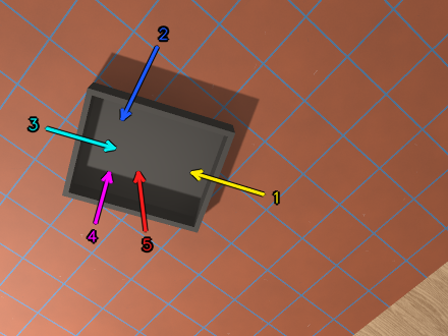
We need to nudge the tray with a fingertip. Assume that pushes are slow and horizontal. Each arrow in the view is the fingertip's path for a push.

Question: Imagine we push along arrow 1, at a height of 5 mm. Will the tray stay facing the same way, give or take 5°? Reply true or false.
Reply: true
